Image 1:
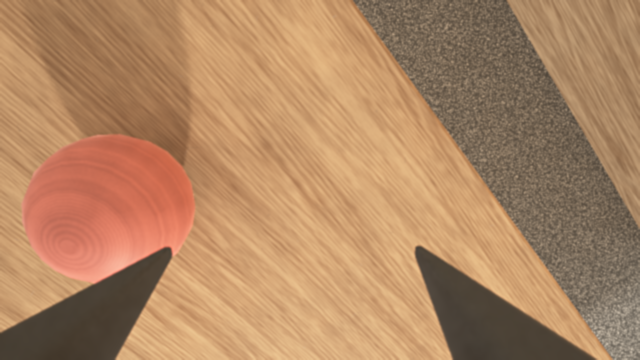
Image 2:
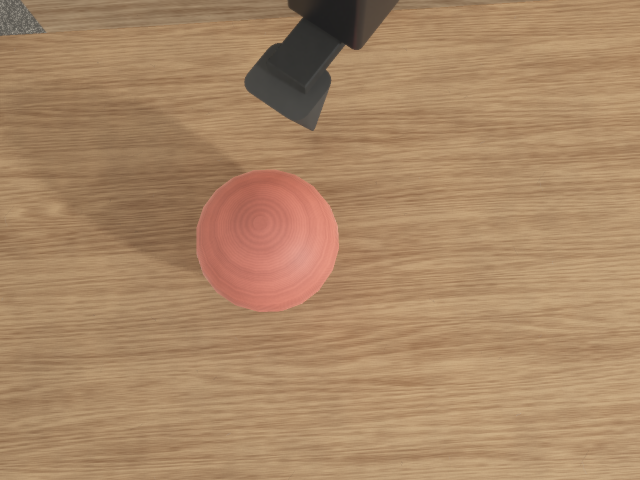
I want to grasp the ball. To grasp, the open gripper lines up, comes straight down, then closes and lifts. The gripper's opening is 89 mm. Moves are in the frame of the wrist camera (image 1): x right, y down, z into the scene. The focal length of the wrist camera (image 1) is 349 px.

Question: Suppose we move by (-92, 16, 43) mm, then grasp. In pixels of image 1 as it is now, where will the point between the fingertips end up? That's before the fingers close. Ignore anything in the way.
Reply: (111, 265)

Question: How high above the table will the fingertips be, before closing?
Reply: 52 mm

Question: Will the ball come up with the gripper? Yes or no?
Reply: No
